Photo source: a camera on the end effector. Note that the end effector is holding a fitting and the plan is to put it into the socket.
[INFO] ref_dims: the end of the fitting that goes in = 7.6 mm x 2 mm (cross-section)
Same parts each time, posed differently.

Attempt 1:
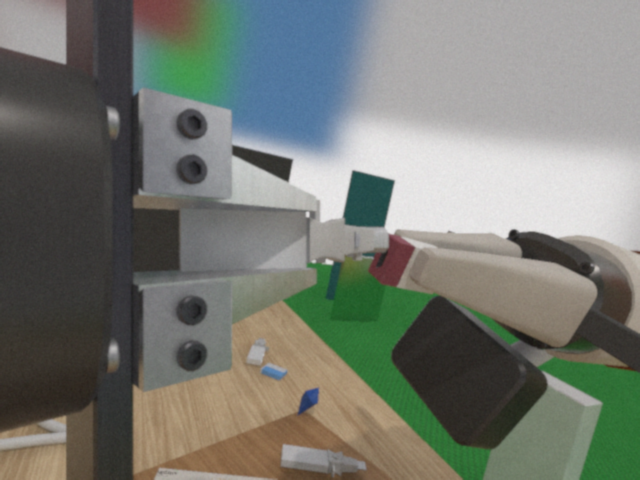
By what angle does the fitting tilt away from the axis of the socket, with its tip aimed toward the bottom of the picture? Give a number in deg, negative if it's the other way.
-12
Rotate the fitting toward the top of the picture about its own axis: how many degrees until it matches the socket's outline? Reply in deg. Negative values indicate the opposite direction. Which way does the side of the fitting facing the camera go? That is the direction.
-23
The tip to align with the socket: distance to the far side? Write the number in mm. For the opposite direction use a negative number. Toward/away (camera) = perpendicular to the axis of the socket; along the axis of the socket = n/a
8.3
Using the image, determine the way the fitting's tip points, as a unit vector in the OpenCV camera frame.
[0.92, 0.00, 0.40]
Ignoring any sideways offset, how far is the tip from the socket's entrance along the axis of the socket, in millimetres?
6.8 mm

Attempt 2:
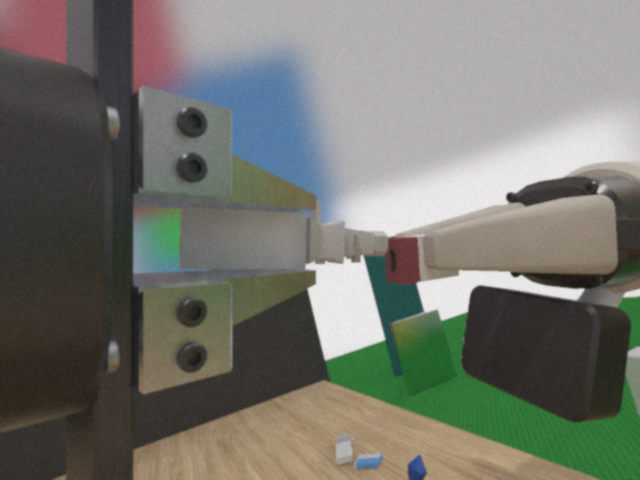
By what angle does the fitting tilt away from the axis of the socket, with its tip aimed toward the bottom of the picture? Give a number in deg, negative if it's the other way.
6
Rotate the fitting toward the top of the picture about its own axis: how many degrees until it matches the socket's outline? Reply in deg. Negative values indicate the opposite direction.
0
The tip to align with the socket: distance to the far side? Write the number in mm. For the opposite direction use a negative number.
8.1
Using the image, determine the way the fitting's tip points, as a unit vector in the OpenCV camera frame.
[0.91, 0.03, 0.41]
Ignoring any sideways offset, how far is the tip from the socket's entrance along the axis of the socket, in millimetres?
7.4 mm

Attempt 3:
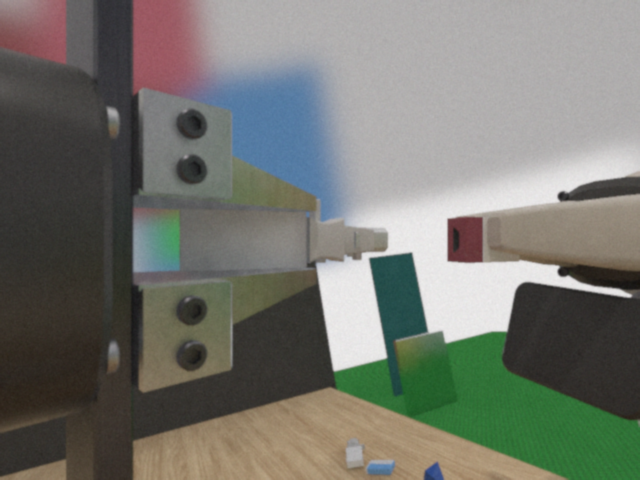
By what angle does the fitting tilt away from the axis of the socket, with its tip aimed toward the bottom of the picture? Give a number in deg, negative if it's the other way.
0
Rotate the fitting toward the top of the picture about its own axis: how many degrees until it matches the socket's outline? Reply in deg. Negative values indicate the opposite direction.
0
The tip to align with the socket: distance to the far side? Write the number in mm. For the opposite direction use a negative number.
0.0
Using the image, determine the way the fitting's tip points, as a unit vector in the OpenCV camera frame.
[0.92, 0.00, 0.40]
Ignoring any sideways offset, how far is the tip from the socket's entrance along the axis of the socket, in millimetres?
26.9 mm

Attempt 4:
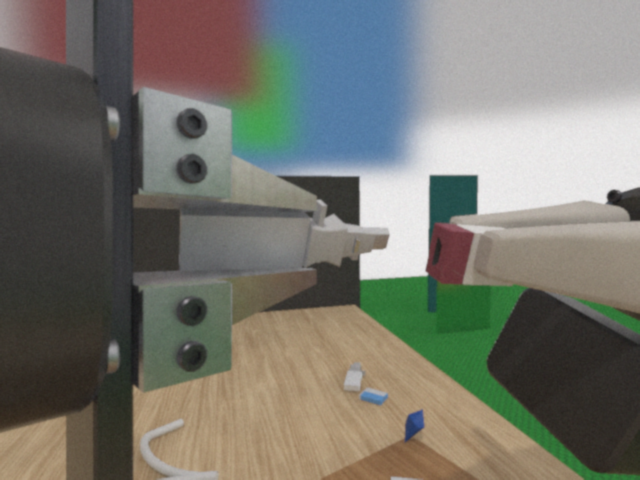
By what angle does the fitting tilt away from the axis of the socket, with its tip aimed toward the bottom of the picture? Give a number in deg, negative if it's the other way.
-3
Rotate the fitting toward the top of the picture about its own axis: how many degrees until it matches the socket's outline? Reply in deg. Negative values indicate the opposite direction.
8
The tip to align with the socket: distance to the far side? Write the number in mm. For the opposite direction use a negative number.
-11.2
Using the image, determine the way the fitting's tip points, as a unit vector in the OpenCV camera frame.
[0.92, 0.00, 0.40]
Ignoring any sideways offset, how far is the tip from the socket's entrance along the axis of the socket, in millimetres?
10.3 mm

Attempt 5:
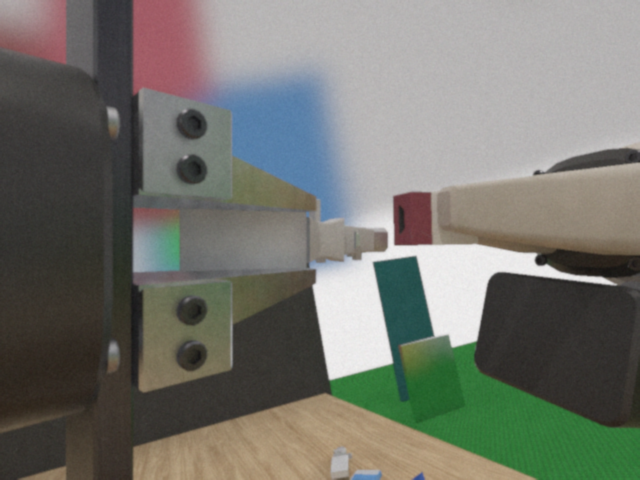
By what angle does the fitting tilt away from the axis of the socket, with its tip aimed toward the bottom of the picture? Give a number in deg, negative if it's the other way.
1
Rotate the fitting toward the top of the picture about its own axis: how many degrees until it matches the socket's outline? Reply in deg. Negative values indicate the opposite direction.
1
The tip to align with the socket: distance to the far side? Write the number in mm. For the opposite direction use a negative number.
-6.8
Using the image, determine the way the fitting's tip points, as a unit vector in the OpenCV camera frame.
[0.92, 0.00, 0.40]
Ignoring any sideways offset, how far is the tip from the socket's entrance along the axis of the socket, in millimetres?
0.6 mm

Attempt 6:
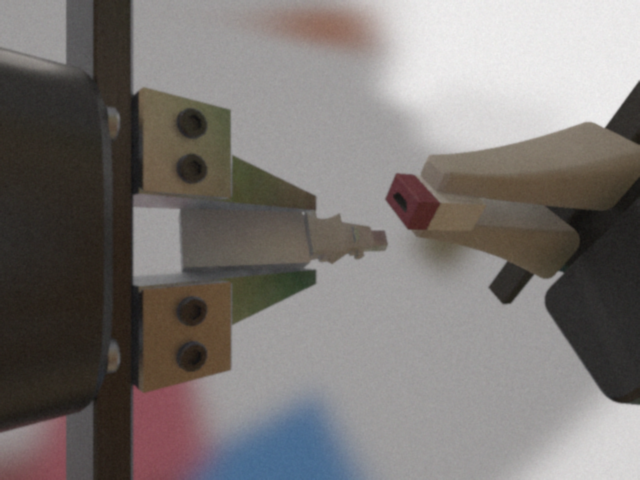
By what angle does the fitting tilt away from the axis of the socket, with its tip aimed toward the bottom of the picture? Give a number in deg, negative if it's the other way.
0
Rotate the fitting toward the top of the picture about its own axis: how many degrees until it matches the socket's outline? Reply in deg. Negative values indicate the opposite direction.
30
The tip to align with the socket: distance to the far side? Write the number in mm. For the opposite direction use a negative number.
-7.3
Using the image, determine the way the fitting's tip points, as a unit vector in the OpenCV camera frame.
[0.90, -0.01, 0.43]
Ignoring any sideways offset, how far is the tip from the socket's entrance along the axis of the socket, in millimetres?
0.2 mm

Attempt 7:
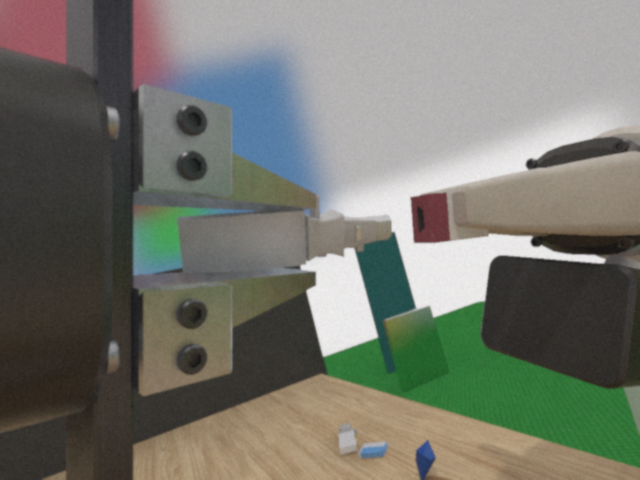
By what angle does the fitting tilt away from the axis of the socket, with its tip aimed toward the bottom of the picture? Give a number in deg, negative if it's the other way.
0
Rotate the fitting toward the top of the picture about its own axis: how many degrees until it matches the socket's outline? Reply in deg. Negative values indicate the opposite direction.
12
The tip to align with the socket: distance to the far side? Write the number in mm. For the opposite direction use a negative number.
-0.1
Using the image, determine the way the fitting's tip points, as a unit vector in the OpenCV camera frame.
[0.94, -0.10, 0.32]
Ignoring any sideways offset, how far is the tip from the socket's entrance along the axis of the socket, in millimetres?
11.7 mm

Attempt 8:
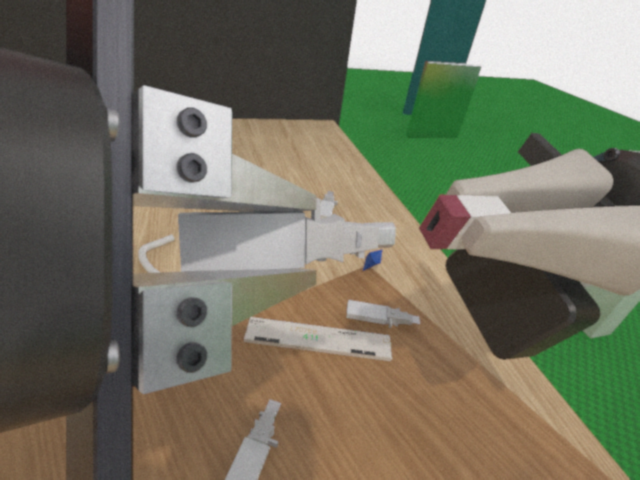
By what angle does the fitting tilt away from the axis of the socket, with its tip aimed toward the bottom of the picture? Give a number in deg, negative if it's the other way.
-2
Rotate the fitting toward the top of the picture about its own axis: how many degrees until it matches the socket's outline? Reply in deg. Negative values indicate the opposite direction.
-36
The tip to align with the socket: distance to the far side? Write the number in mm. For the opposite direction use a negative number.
2.9
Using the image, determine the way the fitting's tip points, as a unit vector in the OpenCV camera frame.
[0.97, -0.04, 0.25]
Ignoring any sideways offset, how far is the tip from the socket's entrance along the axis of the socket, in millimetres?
16.2 mm
